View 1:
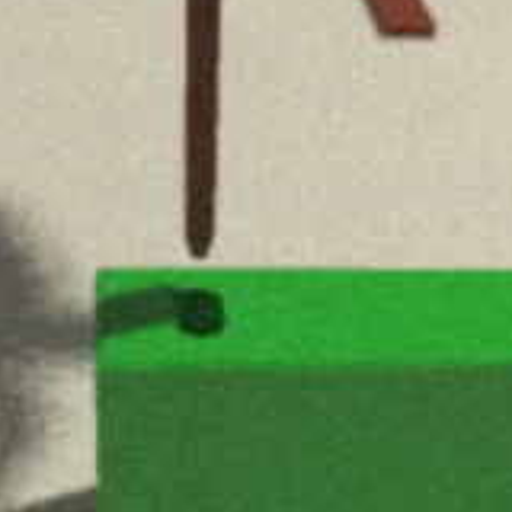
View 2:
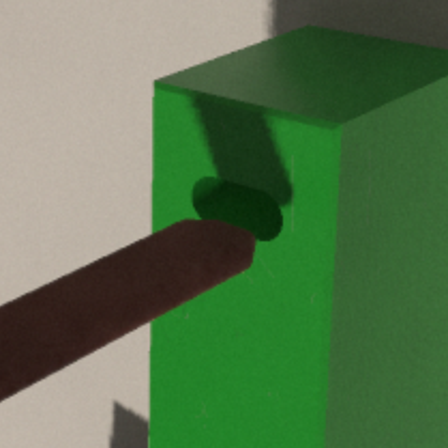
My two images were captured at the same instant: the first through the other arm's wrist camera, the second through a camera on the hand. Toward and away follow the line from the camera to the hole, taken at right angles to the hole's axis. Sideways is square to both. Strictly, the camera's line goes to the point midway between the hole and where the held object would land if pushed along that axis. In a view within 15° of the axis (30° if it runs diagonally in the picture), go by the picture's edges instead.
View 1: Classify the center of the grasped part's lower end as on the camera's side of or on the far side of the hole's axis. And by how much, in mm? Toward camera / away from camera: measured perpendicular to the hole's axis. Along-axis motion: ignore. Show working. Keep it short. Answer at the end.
View 1: leading end at (198, 248), hole at (199, 311)
View 2: leading end at (232, 234), hole at (236, 208)
Let g be the gap along the axis, d the offset away from view 1's camera, and s the offset to the right in view 1
s ≈ -0.3 mm
In view 1 it looks 8.8 mm out along the axis: 0.87 g + 0.49 d = 8.8
In view 2 it looks 1.9 mm out along the axis: 0.64 g - 0.6 d + 0.49 s = 1.9
Solving: g = 7.5 mm, d = 4.6 mm
=> 4.6 mm to the far side
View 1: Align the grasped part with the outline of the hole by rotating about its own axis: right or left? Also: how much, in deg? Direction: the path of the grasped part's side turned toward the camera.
2 deg right
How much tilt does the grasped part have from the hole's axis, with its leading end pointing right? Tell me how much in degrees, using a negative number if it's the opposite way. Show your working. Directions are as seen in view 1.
Leading end at (198, 248)
30 mm back along its center line: (202, 38)
If it were straight, that would be at (202, 38)
The difference has a component of 0.0 px left
At about 7.83 px/mm, that's 0.0 / 7.83 = 0.0 mm
Its rear end leans asin(0.0 / 30) = 0° that way
=> 0
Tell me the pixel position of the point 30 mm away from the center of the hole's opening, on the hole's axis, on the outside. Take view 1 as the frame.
(203, 107)
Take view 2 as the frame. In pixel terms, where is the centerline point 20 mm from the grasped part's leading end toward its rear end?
(131, 285)
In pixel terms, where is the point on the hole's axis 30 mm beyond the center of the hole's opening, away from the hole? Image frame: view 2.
(86, 280)
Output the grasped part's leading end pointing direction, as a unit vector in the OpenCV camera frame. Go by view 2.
[0.73, -0.23, 0.64]
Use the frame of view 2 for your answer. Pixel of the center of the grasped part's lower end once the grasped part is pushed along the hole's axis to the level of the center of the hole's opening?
(266, 217)
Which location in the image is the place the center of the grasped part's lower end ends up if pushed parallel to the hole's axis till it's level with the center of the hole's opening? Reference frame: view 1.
(197, 296)
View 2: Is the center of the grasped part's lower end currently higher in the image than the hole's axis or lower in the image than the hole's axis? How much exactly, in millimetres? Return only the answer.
2.8 mm lower
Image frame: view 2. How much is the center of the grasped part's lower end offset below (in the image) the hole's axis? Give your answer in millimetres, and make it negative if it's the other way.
+2.8
